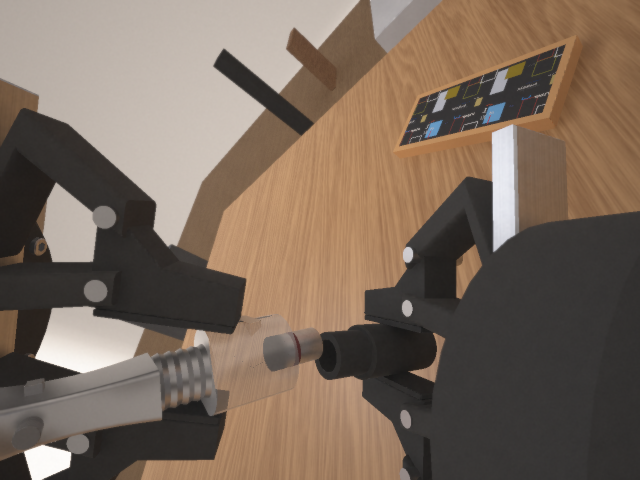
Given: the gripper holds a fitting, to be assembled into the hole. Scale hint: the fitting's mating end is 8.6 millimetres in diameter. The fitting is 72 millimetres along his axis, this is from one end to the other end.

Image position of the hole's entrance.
x=326, y=355
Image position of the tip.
x=314, y=342
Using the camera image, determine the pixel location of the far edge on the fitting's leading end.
x=307, y=343
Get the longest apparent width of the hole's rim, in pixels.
33 px
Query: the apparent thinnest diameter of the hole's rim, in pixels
18 px
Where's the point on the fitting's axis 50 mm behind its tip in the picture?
x=101, y=396
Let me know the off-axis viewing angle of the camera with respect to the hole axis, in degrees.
55°
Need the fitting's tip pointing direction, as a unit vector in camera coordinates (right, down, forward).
[0.83, -0.05, 0.55]
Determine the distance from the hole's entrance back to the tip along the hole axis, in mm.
5.7 mm
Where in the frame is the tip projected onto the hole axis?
x=310, y=357
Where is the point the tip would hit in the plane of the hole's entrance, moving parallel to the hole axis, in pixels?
x=331, y=341
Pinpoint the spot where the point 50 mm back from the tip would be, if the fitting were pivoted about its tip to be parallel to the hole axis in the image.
x=102, y=362
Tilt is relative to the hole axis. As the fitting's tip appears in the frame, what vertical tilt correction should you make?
Tip tilted down
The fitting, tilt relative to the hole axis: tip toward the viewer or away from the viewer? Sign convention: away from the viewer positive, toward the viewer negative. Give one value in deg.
-3
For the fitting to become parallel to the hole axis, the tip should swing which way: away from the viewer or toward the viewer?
Away
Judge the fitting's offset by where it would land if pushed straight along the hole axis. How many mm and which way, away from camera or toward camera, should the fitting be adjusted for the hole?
2.9 mm away from the camera.
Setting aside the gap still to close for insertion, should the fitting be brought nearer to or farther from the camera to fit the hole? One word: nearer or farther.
farther
